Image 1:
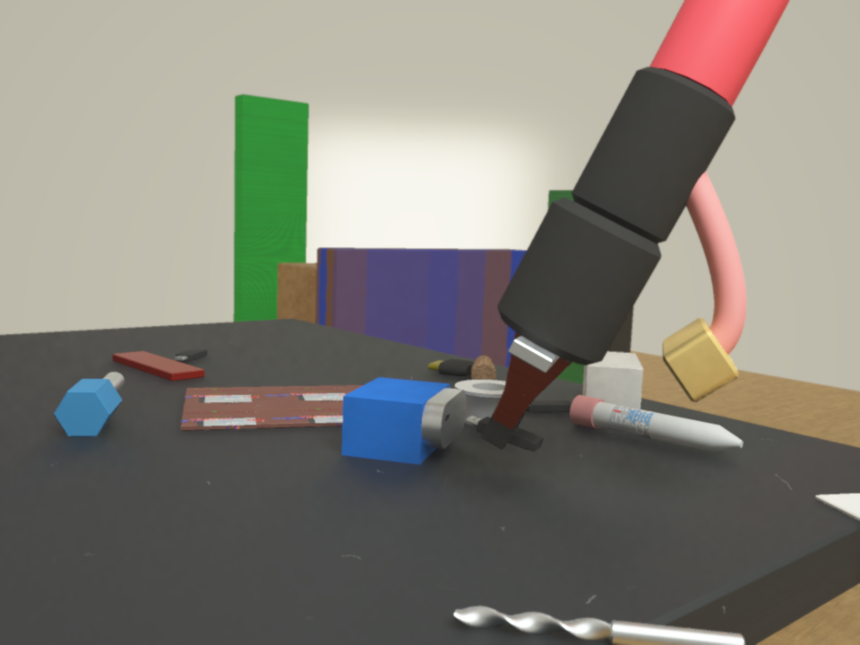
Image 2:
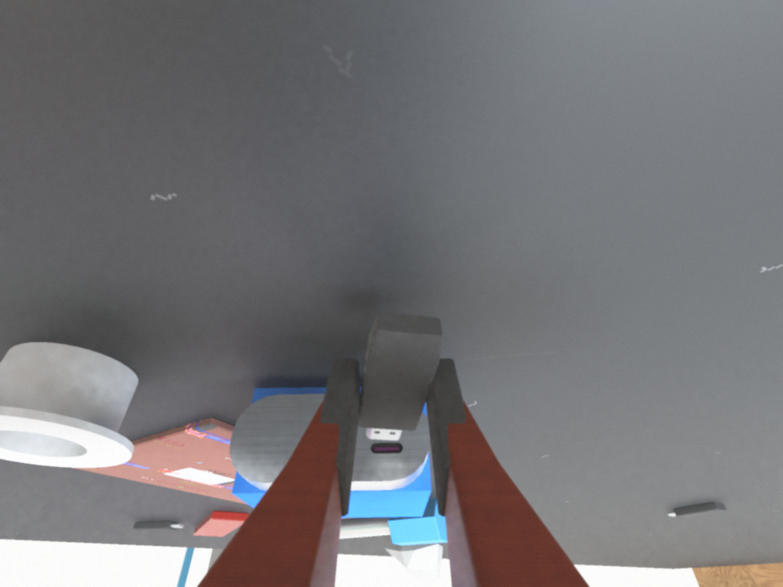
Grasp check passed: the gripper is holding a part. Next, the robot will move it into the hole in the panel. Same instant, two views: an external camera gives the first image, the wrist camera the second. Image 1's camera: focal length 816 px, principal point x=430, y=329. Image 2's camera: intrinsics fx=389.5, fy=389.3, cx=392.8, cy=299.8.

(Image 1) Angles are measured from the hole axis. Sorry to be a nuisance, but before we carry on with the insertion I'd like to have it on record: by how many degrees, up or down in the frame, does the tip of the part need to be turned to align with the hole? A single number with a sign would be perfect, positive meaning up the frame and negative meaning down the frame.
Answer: -14°
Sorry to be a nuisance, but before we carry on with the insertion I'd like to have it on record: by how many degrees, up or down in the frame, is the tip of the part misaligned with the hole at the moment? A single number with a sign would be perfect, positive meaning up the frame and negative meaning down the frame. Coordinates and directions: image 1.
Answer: +14°
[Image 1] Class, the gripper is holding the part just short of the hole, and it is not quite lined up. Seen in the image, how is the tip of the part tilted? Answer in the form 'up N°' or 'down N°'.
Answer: up 14°
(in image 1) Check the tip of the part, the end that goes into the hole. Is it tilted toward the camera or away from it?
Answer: Away from it
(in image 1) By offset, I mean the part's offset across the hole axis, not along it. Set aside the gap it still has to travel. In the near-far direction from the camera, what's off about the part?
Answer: It's too far from the camera.
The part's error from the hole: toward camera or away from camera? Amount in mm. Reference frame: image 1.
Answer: Away from camera, 0.6 mm.
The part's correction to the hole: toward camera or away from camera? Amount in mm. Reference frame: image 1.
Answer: Toward camera, 0.6 mm.
